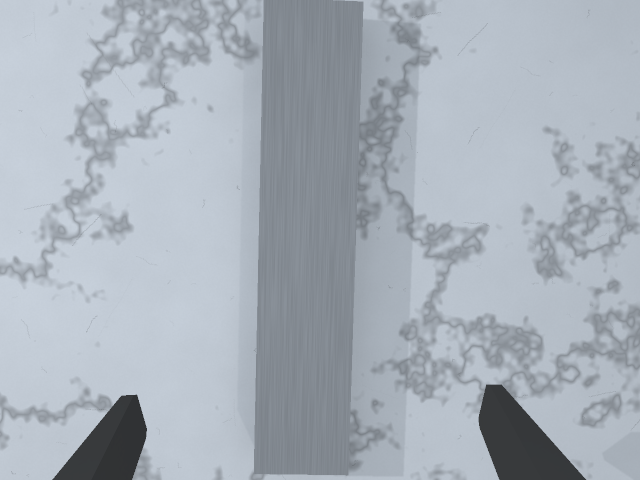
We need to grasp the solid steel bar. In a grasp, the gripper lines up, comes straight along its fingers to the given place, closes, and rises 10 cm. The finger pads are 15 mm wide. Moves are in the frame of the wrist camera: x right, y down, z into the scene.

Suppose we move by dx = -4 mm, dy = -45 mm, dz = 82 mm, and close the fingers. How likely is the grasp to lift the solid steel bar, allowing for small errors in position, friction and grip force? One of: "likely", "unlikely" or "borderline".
likely

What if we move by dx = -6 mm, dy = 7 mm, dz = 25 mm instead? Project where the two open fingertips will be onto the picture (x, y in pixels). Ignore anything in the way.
(157, 401) and (434, 393)

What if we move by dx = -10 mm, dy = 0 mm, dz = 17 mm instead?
(133, 388) and (427, 380)
